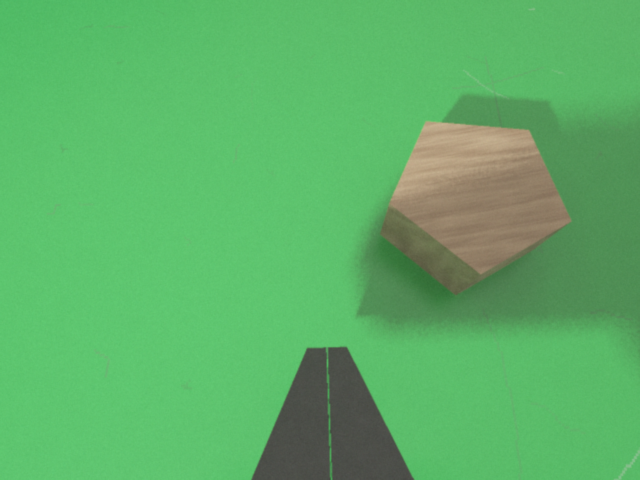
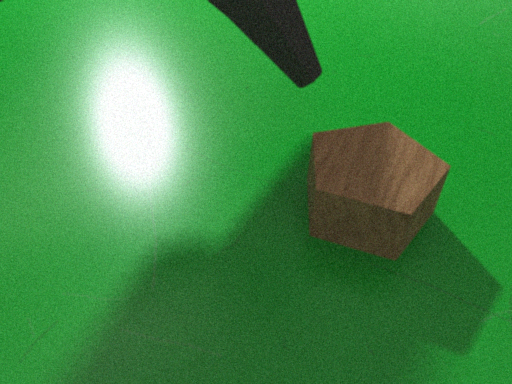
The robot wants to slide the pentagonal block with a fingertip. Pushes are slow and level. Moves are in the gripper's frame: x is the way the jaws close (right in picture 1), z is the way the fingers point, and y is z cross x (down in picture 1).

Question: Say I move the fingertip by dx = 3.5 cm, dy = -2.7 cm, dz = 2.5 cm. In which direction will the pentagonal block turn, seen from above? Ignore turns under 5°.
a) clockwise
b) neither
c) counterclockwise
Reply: b

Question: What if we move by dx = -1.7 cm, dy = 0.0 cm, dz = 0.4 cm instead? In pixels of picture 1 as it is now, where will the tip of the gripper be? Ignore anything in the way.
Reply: (263, 350)

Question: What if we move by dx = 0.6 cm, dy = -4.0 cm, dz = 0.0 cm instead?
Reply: (350, 210)
